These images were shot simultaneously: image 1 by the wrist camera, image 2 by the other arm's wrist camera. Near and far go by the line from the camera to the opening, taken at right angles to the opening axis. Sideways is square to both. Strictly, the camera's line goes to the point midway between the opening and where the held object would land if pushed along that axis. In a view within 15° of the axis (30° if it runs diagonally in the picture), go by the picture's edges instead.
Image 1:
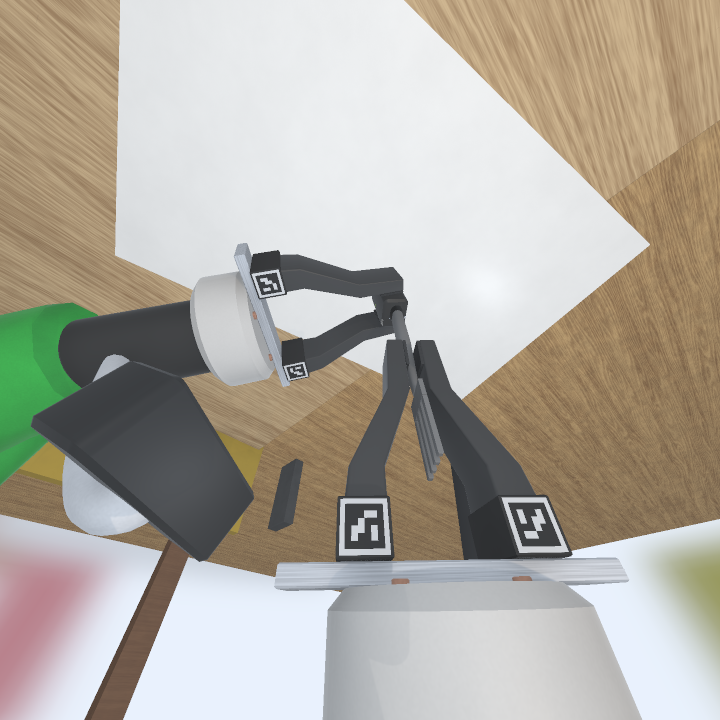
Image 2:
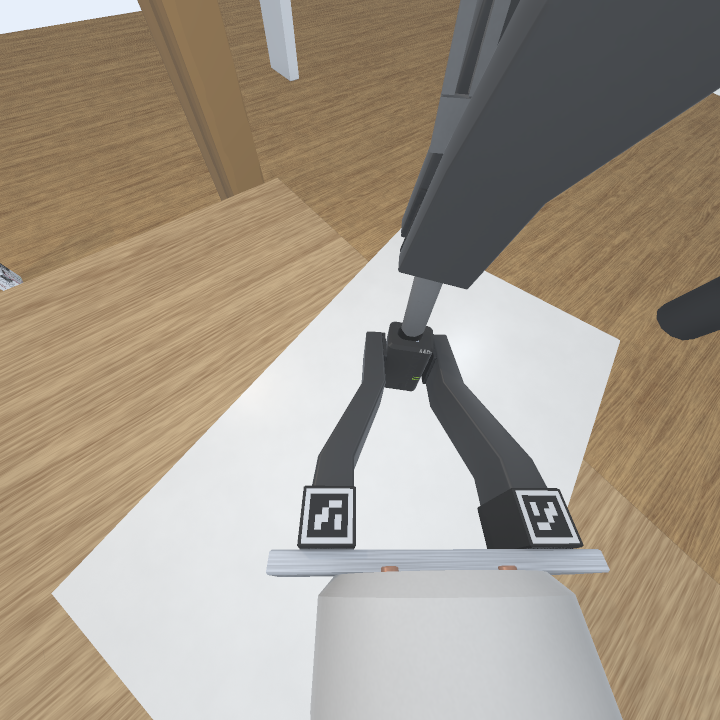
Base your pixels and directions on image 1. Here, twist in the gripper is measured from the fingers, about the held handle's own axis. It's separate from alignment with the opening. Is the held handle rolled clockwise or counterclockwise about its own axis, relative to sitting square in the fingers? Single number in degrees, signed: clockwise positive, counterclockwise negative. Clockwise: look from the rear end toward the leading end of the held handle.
1
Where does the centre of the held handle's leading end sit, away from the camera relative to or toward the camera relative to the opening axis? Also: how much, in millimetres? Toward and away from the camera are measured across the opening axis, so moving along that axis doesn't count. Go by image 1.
0 mm
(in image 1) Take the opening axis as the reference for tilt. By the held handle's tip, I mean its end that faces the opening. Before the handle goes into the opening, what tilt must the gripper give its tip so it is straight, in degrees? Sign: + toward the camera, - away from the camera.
+5°
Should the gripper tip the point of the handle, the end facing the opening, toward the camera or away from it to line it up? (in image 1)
Toward the camera
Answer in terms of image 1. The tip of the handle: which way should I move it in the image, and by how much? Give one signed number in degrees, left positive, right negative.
5°
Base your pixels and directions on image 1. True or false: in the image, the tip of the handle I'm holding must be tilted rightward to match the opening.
False
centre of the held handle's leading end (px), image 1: (396, 314)
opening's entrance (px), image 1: (395, 313)
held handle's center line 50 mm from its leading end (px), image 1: (407, 359)
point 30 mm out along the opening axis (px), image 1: (407, 338)
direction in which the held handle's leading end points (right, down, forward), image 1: [-0.02, -0.61, 0.79]
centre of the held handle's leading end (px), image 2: (411, 332)
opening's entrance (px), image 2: (410, 333)
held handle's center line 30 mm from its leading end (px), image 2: (425, 289)
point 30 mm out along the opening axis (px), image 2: (426, 284)
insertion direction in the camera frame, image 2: [-0.06, 0.56, 0.83]
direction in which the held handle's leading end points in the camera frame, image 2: [-0.01, 0.46, 0.89]
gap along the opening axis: 0 mm
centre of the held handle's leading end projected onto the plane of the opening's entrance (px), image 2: (411, 333)
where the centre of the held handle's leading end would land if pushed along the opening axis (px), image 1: (396, 314)
